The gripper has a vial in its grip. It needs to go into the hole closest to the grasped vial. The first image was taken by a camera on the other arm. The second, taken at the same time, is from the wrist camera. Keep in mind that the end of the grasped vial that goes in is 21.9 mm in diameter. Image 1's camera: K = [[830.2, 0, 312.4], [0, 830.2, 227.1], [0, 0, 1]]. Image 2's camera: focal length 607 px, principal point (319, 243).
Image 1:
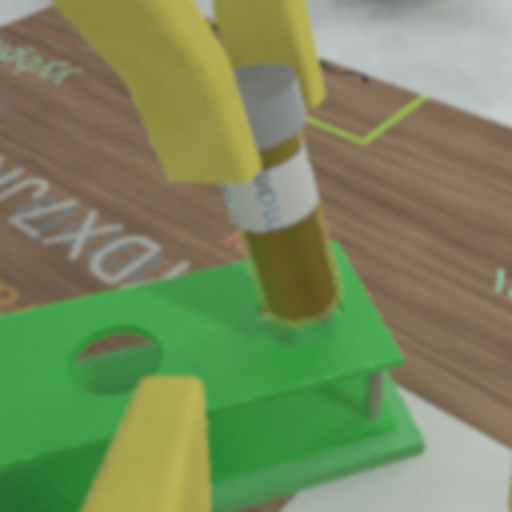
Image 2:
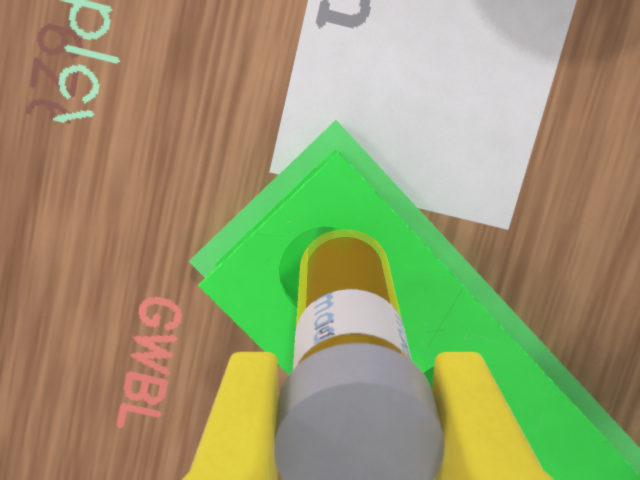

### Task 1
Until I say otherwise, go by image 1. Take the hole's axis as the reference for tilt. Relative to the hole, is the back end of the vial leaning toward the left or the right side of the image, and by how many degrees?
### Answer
Toward the left side, 13 degrees

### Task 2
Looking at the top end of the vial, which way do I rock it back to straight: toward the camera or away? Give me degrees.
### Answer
Toward the camera, 7°

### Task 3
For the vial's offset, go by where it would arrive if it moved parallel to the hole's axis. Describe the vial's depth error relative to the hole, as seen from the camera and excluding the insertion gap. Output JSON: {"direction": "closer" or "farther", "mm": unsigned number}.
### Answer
{"direction": "closer", "mm": 5.5}

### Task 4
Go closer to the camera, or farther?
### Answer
Farther.

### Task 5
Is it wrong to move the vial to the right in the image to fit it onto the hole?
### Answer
Yes

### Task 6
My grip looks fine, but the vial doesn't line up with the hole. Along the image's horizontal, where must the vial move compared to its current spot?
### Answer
To the left of it.

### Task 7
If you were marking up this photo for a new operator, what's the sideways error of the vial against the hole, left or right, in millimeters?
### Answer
Right, 1.0 mm
